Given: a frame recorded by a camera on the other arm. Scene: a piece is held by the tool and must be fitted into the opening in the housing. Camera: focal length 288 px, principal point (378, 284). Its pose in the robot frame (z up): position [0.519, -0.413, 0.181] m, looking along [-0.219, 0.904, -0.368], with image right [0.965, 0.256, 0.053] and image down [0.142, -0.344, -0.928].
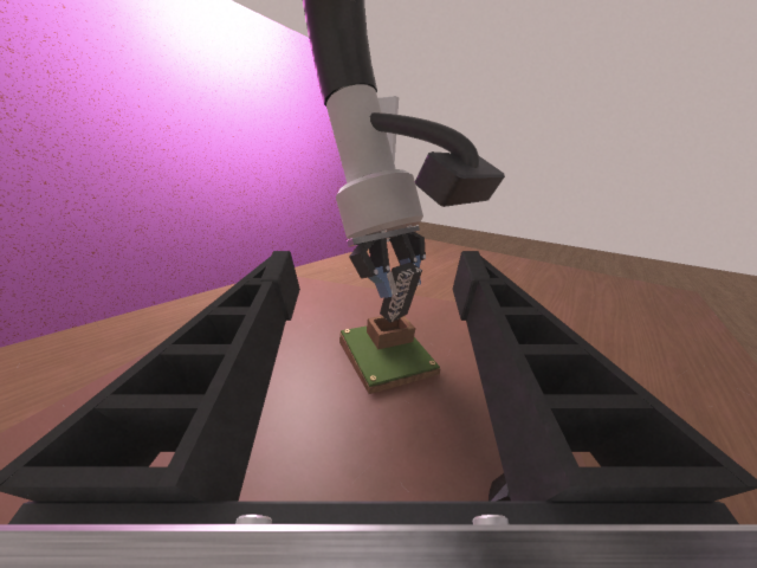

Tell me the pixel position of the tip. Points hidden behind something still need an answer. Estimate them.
(393, 314)

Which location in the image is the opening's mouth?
(391, 323)

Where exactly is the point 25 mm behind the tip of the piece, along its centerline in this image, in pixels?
(399, 295)

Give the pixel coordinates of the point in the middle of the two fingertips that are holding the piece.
(401, 290)

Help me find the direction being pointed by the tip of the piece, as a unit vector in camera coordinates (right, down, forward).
[-0.21, 0.82, 0.54]

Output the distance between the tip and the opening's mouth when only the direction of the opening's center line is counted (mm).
10.4

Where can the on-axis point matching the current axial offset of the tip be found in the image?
(392, 314)

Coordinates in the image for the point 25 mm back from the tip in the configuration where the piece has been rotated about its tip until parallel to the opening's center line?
(396, 293)

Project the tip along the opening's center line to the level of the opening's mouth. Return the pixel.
(392, 322)

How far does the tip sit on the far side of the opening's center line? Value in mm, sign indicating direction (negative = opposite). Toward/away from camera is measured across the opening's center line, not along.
+0.8

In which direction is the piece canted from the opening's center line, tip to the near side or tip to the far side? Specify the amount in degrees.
6 degrees to the far side

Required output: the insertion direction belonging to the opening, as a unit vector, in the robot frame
[-0.06, 0.07, -1.00]

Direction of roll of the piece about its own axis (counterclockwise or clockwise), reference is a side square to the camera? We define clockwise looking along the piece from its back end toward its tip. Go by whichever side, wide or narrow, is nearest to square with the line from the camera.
Clockwise

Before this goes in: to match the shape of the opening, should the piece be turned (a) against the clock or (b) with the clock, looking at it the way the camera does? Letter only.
b

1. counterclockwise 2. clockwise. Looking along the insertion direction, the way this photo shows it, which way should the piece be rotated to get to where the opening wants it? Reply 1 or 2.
2

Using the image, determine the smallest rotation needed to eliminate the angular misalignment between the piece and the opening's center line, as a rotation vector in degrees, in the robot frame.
[-5, -8, 0]

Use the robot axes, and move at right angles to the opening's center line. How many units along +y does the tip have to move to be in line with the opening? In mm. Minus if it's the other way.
-1.0

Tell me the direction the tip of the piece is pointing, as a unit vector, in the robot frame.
[-0.20, 0.15, -0.97]
